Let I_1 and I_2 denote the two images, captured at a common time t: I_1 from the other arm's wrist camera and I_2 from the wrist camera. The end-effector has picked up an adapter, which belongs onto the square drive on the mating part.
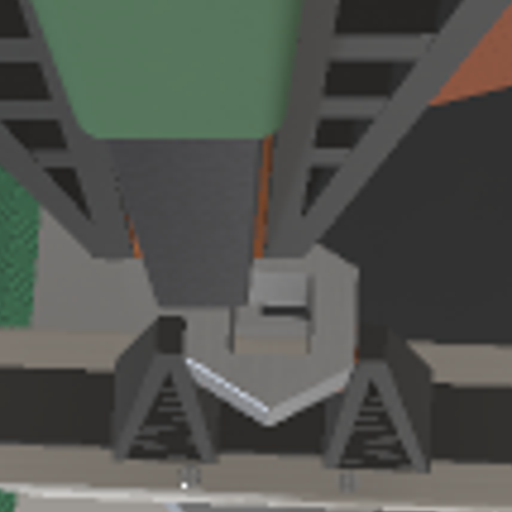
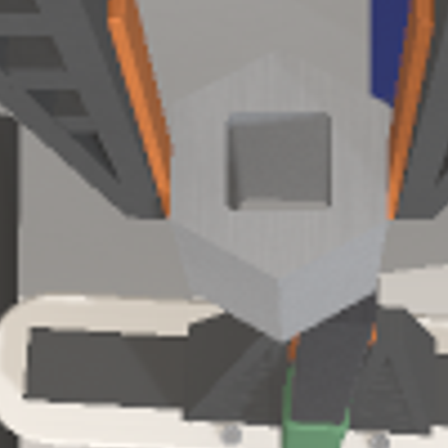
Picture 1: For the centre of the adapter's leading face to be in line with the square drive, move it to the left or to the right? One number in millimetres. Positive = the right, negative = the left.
-7.8
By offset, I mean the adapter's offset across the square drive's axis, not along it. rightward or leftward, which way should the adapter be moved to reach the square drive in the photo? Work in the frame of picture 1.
leftward
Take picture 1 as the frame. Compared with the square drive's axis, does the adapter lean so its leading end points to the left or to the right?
Left
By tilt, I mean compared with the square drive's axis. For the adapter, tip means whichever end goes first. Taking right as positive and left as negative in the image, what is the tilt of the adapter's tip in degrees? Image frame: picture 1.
-2.0°
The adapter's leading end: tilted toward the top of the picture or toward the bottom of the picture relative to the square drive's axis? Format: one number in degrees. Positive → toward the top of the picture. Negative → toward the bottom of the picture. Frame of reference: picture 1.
0.6
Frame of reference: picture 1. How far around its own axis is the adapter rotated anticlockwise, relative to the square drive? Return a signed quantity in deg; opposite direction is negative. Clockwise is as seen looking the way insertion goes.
3.1
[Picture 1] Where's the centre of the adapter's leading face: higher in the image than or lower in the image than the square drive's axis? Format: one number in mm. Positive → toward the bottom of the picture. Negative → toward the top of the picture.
1.9
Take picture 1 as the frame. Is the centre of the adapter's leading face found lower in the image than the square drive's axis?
Yes
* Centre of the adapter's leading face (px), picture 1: [271, 313]
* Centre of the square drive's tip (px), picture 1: [202, 261]
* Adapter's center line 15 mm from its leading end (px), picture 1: [271, 332]
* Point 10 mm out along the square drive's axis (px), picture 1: [203, 279]
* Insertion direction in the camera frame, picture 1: [0.01, -0.06, -1.00]
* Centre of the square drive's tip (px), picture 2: [341, 287]
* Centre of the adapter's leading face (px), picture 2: [283, 242]
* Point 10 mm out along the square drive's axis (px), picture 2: [346, 262]
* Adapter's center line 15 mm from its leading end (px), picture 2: [280, 191]
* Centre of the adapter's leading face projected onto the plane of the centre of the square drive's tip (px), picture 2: [279, 298]
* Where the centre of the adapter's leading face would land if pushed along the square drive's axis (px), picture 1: [278, 280]
